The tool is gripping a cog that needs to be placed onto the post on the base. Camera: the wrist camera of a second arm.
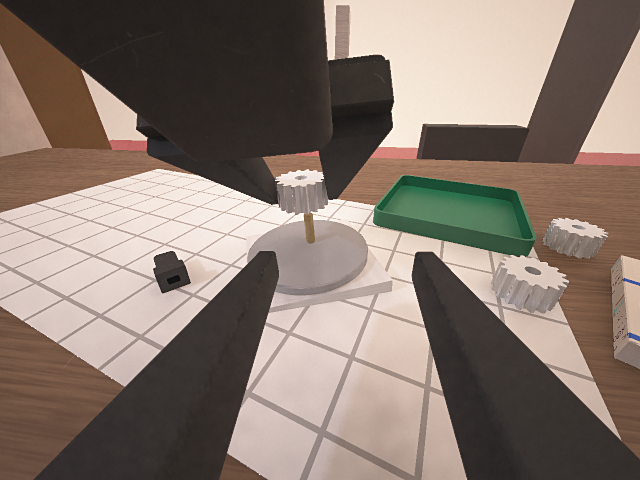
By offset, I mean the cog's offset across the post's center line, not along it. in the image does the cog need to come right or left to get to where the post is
right
